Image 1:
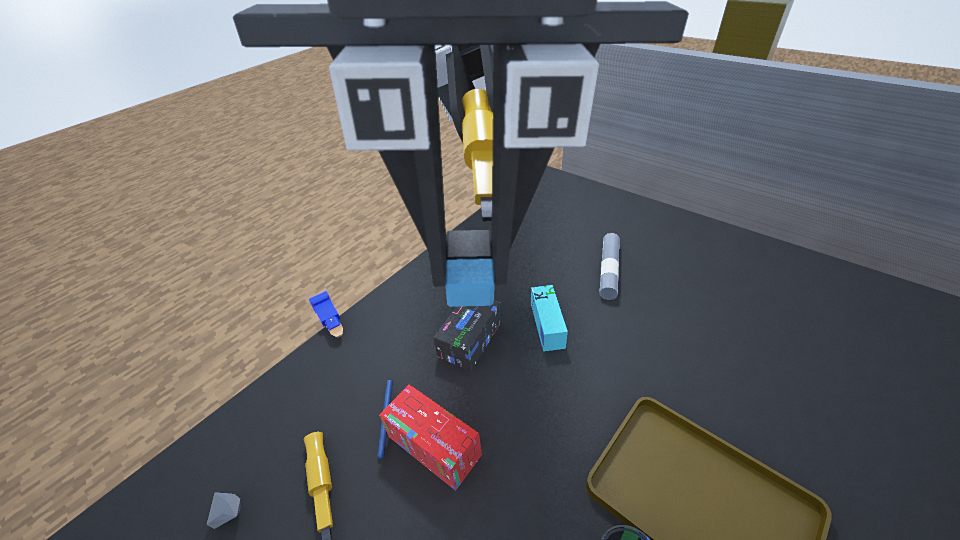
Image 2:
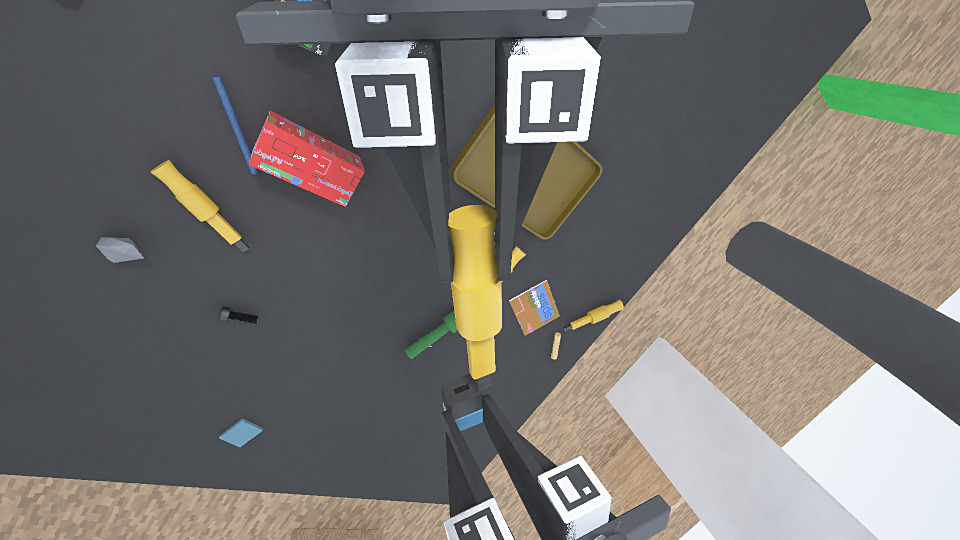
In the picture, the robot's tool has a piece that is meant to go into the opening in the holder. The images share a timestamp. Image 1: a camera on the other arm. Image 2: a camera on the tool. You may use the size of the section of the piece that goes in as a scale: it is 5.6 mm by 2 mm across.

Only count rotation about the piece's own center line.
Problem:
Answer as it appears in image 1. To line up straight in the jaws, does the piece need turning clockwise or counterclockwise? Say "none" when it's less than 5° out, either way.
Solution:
counterclockwise
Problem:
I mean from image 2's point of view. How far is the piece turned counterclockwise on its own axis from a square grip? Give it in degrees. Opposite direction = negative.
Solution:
22
